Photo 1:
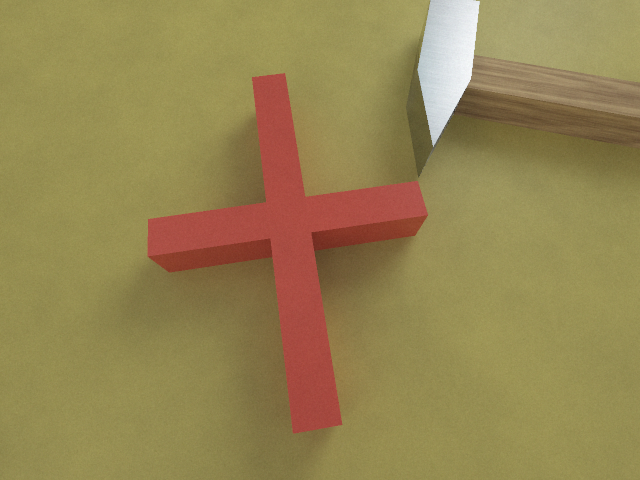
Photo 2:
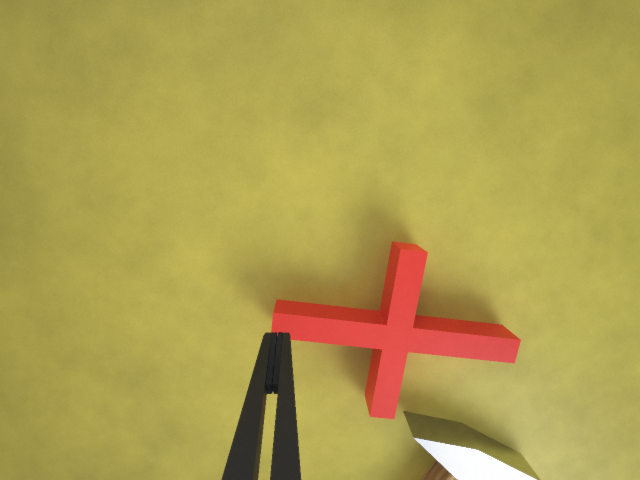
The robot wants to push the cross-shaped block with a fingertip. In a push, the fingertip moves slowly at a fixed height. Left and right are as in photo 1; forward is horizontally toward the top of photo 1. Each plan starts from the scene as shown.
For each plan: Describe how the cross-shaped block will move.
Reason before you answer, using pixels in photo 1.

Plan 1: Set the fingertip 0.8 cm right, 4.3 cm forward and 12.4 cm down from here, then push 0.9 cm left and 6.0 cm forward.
Center of mass: (290, 227)
Path: (228, 313) to (220, 196)
Looking along the push, its line passes 3.3 cm left of the center of mass.
Pushing on the left turns it clockwise.
Answer: It slides, and turns clockwise by about 30° (seen from above).

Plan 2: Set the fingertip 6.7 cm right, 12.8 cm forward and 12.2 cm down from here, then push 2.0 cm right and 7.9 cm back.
Center of mass: (290, 227)
Path: (352, 153) to (403, 301)
Looking along the push, its line passes 4.1 cm left of the center of mass.
Pushing on the left turns it clockwise.
Answer: It slides, and turns clockwise by about 35° (seen from above).

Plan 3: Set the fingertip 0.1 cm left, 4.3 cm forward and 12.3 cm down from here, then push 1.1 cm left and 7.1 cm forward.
Center of mass: (290, 227)
Path: (207, 313) to (202, 176)
Looking along the push, its line passes 4.2 cm left of the center of mass.
Pushing on the left turns it clockwise.
Answer: It slides, and turns clockwise by about 40° (seen from above).

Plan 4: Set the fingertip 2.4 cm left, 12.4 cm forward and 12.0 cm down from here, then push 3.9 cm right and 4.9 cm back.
Center of mass: (290, 227)
Path: (180, 158) to (247, 244)
Looking along the push, its line passes 2.0 cm right of the center of mass.
Pushing on the right turns it counterclockwise.
Answer: It slides, and turns counterclockwise by about 10° (seen from above).

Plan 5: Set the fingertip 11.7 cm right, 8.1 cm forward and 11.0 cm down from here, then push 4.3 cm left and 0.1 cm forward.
Center of mass: (290, 227)
Path: (470, 224) to (375, 223)
The line of the push goes through the center of mass.
That leaves almost no lever to turn it.
Answer: It slides along with almost no turn.

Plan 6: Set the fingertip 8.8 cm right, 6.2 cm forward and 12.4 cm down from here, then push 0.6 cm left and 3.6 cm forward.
Center of mass: (290, 227)
Path: (402, 274) to (385, 205)
Looking along the push, its line passes 4.9 cm right of the center of mass.
Pushing on the right turns it counterclockwise.
Answer: It slides, and turns counterclockwise by about 15° (seen from above).
